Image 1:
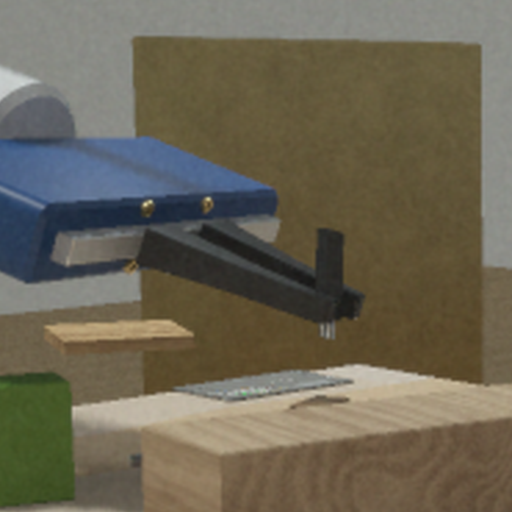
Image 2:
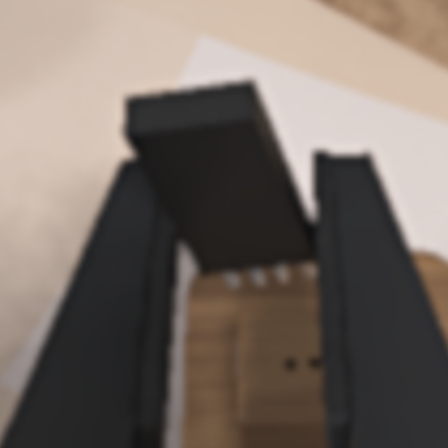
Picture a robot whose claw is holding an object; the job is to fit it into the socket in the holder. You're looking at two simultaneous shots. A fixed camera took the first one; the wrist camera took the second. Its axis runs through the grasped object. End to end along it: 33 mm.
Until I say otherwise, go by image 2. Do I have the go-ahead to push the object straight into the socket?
Not yet. Tilt the object's tail end 13° right and 5° away from the camera, pivoting on its leading end. Shift the object 6.2 mm right and 0.9 mm away from the camera. Then slide it straight in.
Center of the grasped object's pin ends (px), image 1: (327, 338)
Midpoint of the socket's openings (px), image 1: (319, 401)
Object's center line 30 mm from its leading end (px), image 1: (330, 240)
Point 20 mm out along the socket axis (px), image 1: (318, 335)
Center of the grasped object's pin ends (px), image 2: (271, 277)
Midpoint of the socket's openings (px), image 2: (326, 362)
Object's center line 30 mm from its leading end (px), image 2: (197, 124)
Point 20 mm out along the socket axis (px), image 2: (335, 266)
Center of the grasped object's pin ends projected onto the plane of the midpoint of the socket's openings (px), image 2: (267, 365)
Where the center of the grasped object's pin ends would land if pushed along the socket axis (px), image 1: (328, 397)
